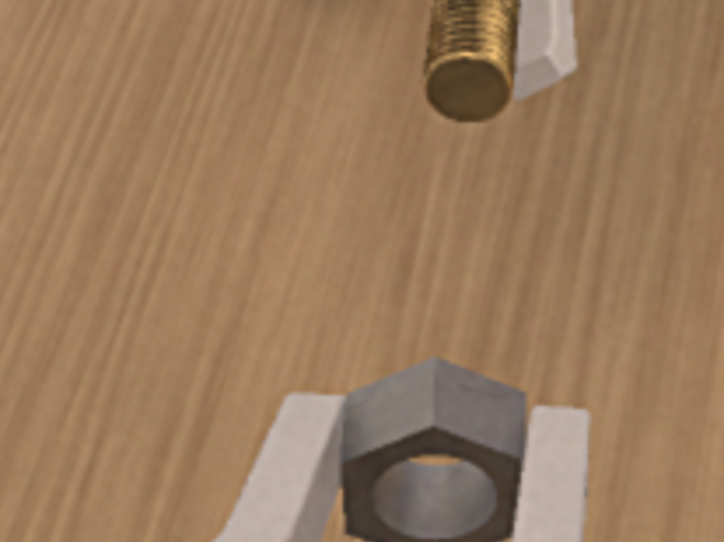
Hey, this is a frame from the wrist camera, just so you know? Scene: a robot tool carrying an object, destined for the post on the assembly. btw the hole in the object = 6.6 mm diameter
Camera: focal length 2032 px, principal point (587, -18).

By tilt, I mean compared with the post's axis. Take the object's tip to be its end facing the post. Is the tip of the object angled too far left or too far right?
Too far left

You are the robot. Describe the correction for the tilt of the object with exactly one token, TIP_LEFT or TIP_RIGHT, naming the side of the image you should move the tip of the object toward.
TIP_RIGHT

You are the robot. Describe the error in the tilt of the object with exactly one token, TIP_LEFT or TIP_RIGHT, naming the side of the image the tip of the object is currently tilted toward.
TIP_LEFT

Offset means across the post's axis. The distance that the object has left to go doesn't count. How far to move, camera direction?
2.2 mm toward the camera.

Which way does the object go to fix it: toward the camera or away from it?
Toward the camera, 2.2 mm.

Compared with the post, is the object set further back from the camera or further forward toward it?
Further back
